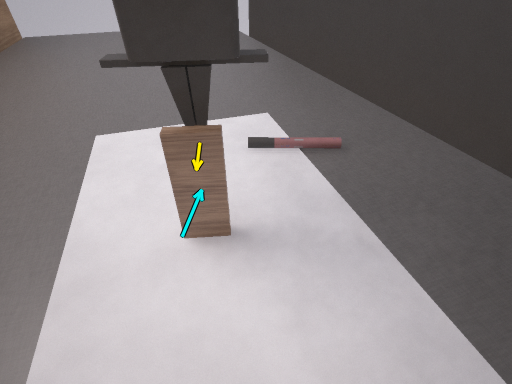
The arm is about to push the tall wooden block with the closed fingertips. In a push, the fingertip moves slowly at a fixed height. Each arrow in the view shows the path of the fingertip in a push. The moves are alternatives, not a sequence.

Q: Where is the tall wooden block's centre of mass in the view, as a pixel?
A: (200, 187)

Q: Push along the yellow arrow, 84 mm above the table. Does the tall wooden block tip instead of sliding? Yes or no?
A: Yes

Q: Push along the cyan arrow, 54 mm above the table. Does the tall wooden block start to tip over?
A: Yes
